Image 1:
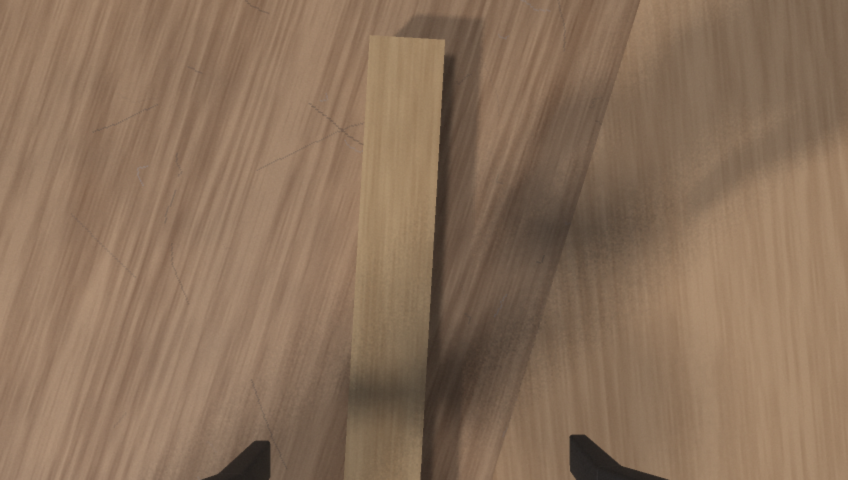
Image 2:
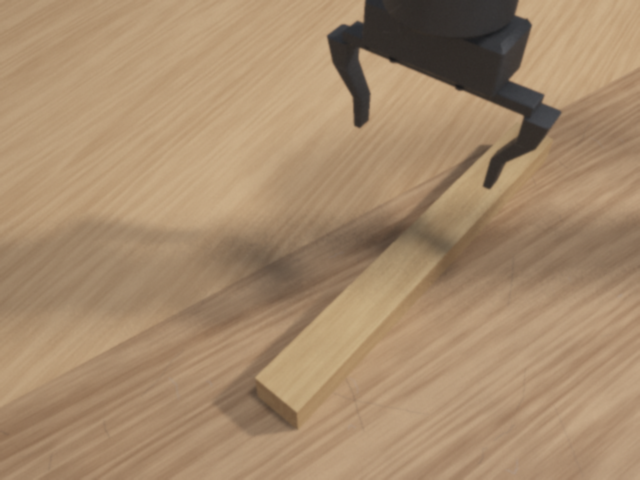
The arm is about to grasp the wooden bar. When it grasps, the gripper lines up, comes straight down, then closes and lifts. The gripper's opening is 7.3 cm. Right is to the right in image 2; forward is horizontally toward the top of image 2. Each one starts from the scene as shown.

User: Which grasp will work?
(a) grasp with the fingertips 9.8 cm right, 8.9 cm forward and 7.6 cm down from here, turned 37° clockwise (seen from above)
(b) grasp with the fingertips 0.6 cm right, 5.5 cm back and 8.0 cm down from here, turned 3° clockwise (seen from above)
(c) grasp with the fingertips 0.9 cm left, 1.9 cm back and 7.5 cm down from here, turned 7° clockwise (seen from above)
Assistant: (c)

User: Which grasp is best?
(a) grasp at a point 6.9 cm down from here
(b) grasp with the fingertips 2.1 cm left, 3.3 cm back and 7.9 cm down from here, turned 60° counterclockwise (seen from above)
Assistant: (a)

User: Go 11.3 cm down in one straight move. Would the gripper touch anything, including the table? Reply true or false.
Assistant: true

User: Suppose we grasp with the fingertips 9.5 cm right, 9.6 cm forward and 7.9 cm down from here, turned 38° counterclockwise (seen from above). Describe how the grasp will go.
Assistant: It slips out as the fingers close.

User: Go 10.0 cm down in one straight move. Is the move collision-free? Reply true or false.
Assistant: false

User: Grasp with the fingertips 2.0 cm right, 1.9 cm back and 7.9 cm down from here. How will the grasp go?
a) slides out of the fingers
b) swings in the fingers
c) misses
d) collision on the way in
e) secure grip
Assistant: e

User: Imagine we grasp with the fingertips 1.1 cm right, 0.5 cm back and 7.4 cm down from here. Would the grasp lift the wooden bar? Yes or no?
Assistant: Yes

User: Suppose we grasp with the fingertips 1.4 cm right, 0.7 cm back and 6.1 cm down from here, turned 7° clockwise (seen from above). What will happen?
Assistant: The fingers miss it, and close on air.

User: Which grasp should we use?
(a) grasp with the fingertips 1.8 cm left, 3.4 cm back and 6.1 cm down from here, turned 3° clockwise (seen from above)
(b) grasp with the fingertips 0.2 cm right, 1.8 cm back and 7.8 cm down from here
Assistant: (b)
